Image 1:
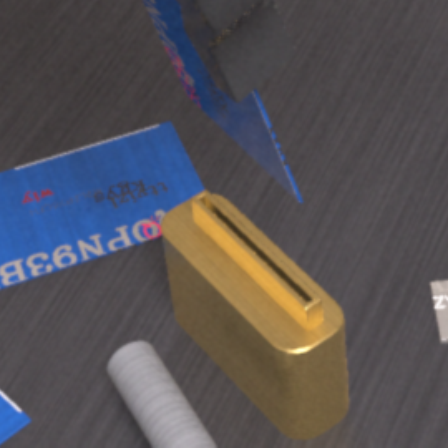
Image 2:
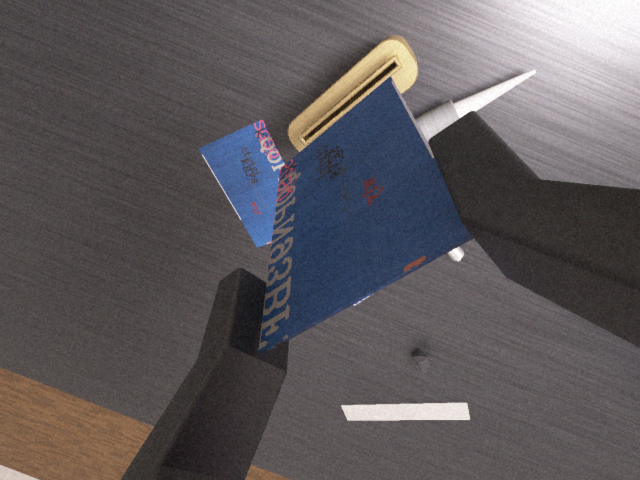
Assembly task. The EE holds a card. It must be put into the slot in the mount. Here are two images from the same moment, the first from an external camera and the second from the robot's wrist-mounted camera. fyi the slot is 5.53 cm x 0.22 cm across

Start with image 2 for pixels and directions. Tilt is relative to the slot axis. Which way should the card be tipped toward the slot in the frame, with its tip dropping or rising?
dropping

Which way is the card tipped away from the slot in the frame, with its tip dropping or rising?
rising

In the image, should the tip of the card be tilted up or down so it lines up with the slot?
down

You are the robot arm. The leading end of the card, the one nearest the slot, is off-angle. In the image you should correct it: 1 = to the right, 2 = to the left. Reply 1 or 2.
1

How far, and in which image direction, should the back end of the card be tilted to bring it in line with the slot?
12° to the left

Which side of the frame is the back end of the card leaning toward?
Right
